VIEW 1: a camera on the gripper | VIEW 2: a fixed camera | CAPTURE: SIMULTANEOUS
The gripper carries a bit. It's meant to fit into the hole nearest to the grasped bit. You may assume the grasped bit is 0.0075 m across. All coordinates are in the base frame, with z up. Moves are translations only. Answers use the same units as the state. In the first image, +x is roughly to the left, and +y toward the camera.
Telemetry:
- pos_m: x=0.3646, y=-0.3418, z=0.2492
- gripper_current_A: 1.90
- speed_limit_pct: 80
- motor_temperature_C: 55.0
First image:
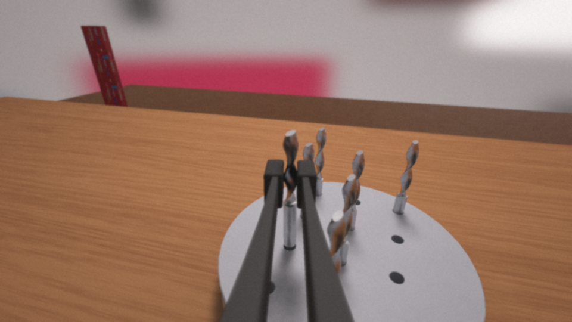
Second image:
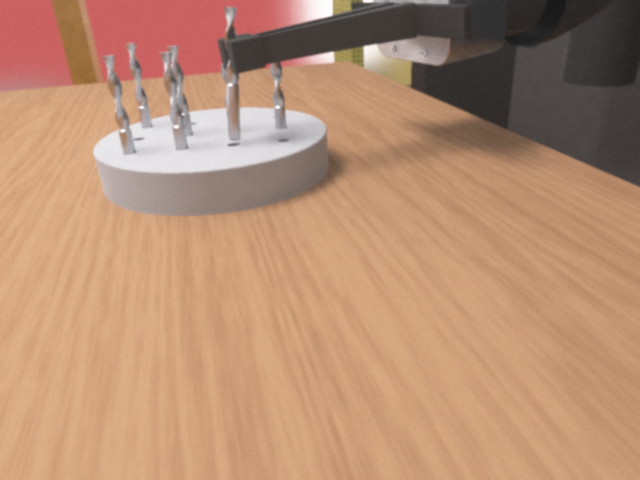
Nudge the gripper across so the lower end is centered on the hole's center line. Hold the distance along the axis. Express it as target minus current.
x=0.0001, y=-0.0010, z=0.0000
